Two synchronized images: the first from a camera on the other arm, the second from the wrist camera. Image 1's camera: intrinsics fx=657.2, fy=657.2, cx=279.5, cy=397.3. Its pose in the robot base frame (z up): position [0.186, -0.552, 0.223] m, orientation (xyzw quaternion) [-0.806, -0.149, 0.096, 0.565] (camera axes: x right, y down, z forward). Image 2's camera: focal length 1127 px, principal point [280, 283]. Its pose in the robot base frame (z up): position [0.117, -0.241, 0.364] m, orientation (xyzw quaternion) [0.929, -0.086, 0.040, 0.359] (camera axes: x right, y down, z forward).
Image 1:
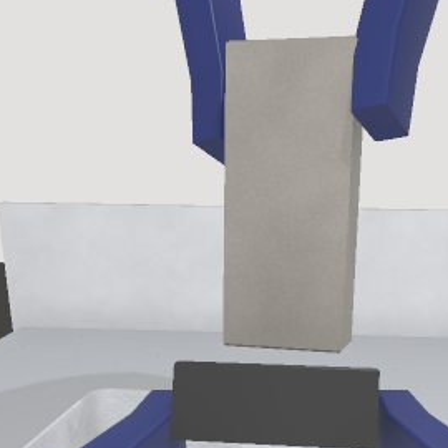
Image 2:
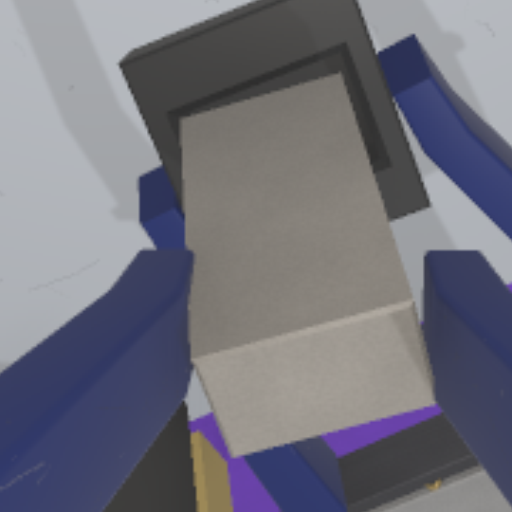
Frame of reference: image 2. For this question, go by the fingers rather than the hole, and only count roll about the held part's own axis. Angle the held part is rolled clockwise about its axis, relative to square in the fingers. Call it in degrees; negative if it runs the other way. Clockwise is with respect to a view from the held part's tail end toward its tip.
-14.4
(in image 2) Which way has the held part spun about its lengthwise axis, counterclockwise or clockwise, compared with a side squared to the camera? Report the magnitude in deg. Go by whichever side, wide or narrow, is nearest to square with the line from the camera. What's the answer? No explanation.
counterclockwise, 6.0°
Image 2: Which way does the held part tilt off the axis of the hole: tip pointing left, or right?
left
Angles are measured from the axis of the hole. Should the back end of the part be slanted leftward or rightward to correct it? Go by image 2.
It should be slanted leftward.
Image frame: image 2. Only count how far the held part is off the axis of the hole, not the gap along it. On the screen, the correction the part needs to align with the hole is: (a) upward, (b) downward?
(b) downward
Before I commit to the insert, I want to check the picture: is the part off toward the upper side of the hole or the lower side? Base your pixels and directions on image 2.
It's off toward the upper side in the picture.
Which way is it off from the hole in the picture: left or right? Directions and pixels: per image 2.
Left
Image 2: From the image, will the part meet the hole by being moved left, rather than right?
No
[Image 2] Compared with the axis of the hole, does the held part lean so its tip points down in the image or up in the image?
up
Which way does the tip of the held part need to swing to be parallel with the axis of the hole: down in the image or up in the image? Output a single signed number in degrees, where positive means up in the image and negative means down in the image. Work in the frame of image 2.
-14.9
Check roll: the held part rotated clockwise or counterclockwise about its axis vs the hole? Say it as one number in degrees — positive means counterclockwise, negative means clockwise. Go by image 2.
-5.9
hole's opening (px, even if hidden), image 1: [287, 374]
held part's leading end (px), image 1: [289, 344]
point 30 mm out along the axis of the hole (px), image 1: [292, 271]
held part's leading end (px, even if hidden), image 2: [273, 138]
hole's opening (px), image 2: [279, 139]
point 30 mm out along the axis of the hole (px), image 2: [275, 175]
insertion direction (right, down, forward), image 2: [0.03, -0.35, 0.94]
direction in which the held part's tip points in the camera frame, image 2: [-0.09, -0.57, 0.81]
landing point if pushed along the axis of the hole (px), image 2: [274, 129]
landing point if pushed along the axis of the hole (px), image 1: [287, 374]
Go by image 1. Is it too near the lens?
No
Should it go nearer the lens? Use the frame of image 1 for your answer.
Yes
